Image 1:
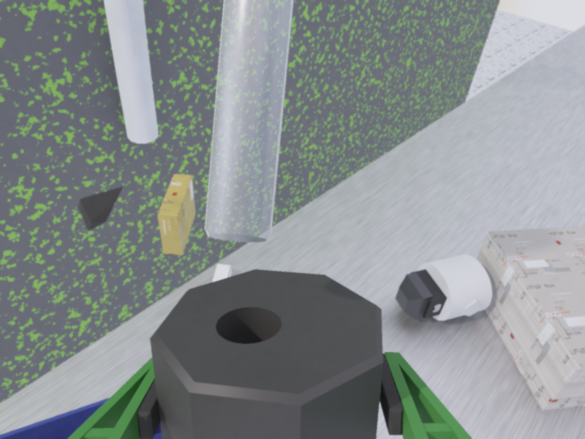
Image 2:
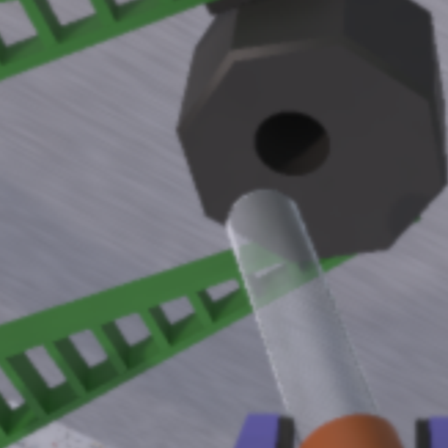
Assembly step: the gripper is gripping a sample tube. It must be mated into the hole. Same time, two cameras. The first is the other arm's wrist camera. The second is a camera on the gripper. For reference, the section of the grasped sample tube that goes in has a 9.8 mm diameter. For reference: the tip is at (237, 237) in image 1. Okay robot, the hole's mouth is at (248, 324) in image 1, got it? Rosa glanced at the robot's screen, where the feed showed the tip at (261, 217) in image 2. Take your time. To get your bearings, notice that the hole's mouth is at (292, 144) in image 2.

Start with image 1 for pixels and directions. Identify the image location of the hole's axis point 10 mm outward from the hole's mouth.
(247, 270)
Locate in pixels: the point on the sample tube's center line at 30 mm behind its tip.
(256, 30)
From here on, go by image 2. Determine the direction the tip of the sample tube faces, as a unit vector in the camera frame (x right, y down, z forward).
[-0.28, -0.70, 0.65]
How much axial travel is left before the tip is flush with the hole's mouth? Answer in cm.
1.69 cm
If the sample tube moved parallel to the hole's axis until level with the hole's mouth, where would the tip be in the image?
(270, 144)
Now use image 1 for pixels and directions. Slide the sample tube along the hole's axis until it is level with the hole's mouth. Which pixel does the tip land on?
(241, 334)
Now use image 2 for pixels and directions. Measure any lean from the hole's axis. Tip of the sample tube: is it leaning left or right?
Left.
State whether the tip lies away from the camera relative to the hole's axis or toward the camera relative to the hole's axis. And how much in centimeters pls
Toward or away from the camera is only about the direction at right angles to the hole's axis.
Away, 0.05 cm
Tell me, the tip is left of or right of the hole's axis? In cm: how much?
Left, 0.30 cm
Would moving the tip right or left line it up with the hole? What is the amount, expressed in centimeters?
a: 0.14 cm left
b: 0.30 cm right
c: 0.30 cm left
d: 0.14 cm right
b
